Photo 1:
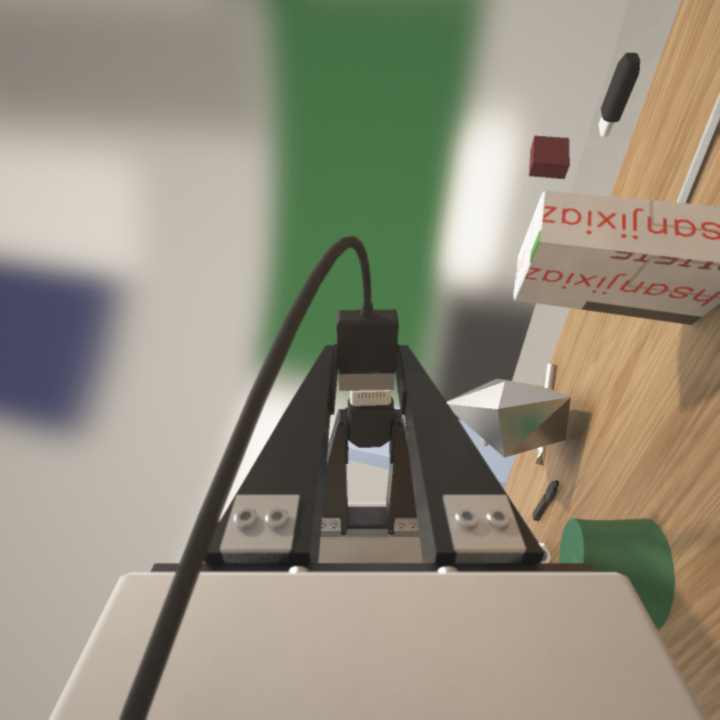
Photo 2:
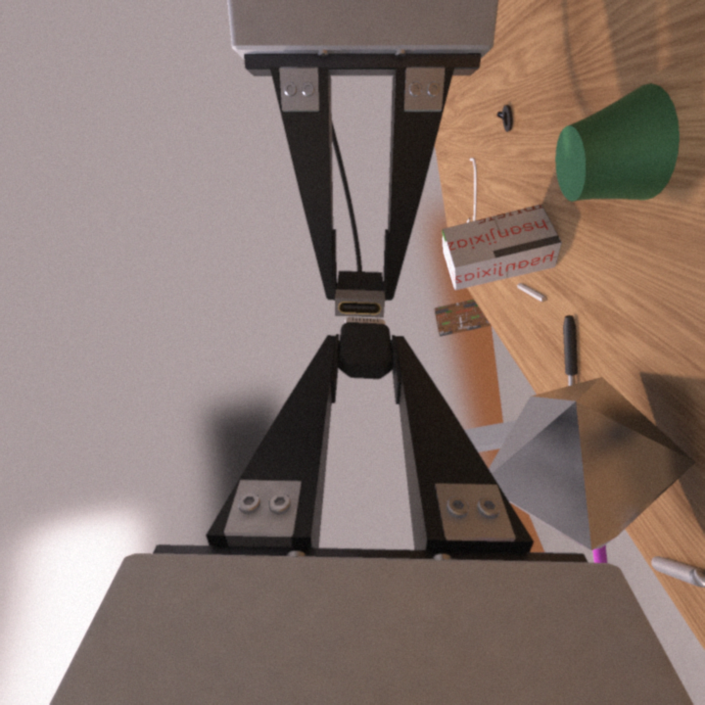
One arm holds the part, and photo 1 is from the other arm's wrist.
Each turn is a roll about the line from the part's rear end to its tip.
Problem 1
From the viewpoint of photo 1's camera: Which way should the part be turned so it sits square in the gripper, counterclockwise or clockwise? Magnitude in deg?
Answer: clockwise, 3°

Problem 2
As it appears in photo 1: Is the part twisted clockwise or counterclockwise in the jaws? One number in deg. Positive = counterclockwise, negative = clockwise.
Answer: +3
